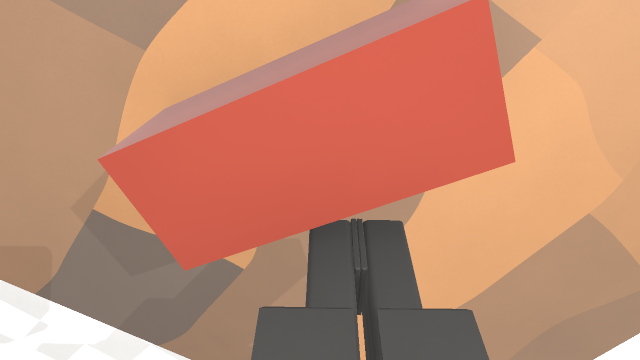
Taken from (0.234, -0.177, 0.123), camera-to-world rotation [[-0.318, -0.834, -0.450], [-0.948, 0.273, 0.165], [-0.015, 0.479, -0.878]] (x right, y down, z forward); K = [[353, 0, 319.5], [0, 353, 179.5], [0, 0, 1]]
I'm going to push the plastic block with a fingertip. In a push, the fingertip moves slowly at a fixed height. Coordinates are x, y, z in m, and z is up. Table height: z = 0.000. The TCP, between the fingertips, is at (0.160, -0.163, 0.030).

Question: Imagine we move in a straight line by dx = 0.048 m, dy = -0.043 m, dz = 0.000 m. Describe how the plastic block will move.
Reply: It slides, and turns counterclockwise by about 30° (seen from above).
